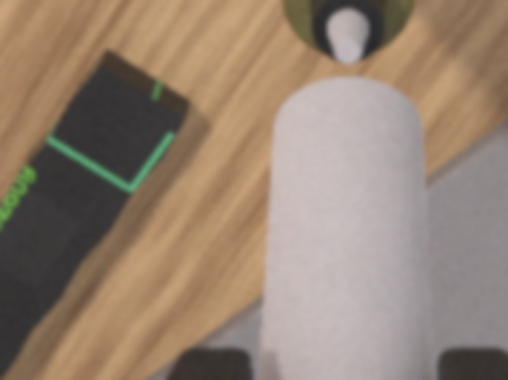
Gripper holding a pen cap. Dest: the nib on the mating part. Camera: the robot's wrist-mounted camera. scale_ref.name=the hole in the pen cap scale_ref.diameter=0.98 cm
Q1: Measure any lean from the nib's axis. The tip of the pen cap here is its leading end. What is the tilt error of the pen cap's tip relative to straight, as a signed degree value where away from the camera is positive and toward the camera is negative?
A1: -21°
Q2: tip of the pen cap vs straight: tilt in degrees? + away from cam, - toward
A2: -21°
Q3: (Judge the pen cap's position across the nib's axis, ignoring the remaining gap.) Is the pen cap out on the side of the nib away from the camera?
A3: Yes
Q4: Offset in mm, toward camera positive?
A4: -3 mm
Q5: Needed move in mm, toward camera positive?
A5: 3 mm
